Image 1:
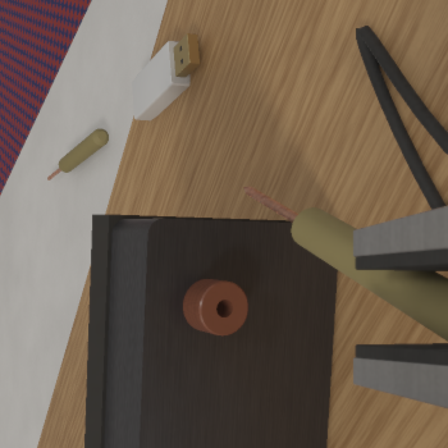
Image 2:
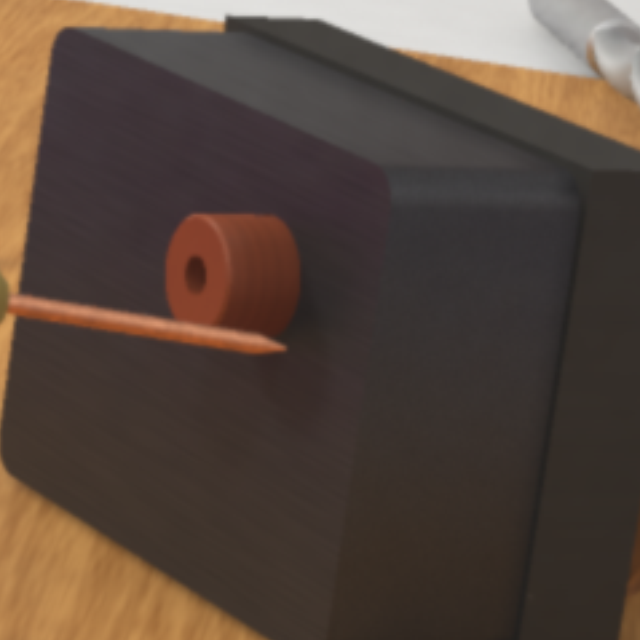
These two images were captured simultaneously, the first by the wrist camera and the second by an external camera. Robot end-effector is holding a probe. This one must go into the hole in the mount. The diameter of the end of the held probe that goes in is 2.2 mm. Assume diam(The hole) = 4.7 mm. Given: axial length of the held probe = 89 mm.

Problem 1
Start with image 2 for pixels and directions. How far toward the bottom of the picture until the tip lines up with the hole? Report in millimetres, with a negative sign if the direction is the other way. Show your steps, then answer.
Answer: Tip at (285, 348), hole at (195, 275)
Gap along the axis ≈ 6.7 mm
Pushed straight in, it lands at (338, 348)
Its miss has a component of 72.1 px toward the bottom of the picture
Scale that way ≈ 8.92 px/mm
Offset = 72.1 / 8.92 = 8.1 mm
Final answer: -8.1
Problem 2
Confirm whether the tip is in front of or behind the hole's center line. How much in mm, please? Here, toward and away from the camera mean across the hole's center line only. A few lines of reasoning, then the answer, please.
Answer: Image 2: tip at (285, 348), hole at (195, 275)
Image 1: tip at (244, 187), hole at (224, 308)
Let g be the gap along the axis, d the offset away from image 2's camera, and s the offset downward in image 2
s ≈ 8.1 mm
In image 2 it looks -9.8 mm out along the axis: 0.85 g + 0.52 d = -9.8
In image 1 it looks -30.3 mm across the axis (down is positive): 0.9 d - 0.43 s = -30.3
Solving: g = 6.7 mm, d = -29.8 mm
Final answer: 29.8 mm in front
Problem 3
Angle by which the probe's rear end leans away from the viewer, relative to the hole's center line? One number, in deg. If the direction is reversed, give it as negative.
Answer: 15
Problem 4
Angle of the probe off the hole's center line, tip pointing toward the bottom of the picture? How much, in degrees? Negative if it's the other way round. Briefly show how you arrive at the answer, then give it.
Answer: Tip at (285, 348)
20 mm back along its center line: (109, 319)
If it were straight, that would be at (126, 347)
The difference has a component of 27.5 px toward the top of the picture
At about 9.3 px/mm, that's 27.5 / 9.3 = 3.0 mm
Its rear end leans asin(3.0 / 20) = 9° that way, so its tip points toward the bottom of the picture
Final answer: 9
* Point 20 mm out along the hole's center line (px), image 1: (266, 317)
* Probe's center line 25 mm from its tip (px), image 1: (290, 215)
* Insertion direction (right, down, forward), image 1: [-0.29, -0.10, 0.95]
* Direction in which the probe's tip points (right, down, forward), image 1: [-0.19, -0.37, 0.91]
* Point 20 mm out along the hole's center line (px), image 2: (43, 273)
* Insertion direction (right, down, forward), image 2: [0.92, 0.04, 0.40]
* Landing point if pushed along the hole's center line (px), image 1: (230, 188)
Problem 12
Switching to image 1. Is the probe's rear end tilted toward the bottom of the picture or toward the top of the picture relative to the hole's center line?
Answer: Down
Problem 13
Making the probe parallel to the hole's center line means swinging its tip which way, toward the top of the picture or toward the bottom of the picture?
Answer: Down
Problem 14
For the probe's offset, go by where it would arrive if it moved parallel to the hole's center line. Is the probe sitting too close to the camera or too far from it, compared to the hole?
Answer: Too close
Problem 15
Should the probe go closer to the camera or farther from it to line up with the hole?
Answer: Farther
